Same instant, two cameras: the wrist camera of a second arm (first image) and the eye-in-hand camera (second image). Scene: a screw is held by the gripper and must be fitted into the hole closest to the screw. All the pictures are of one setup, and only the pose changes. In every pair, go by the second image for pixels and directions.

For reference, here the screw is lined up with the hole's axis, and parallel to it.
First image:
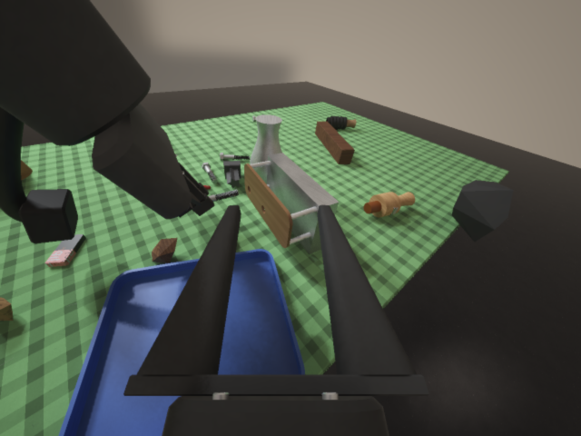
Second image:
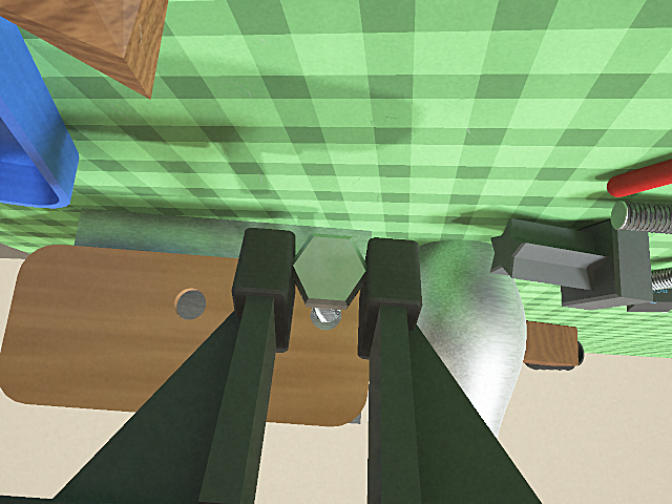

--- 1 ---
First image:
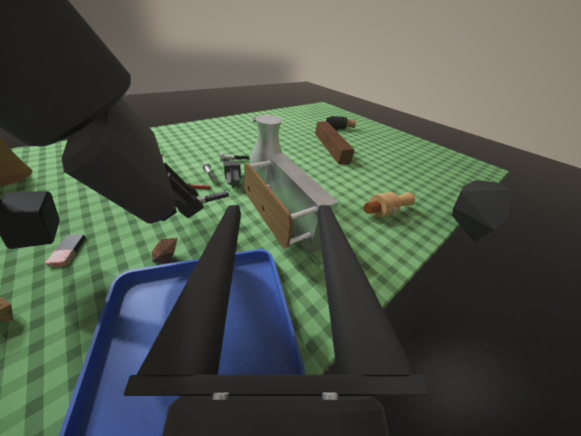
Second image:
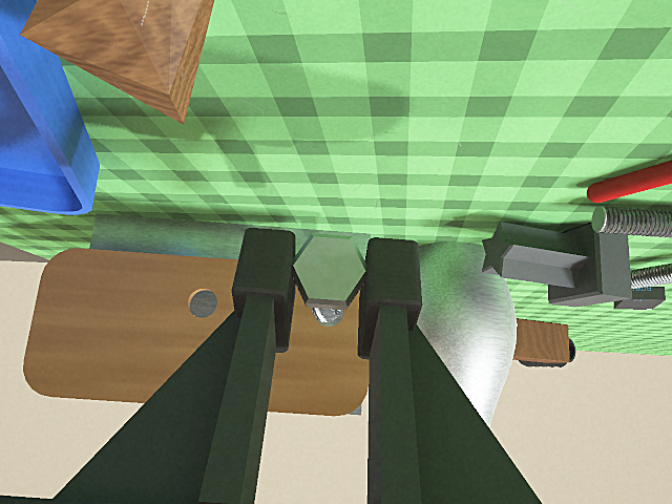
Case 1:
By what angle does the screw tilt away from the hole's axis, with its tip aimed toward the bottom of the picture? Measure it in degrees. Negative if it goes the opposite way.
0

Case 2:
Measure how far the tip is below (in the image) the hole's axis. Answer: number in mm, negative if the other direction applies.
+2.2

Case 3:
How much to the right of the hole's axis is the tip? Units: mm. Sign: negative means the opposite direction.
-1.3
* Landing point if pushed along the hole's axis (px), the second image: (324, 318)
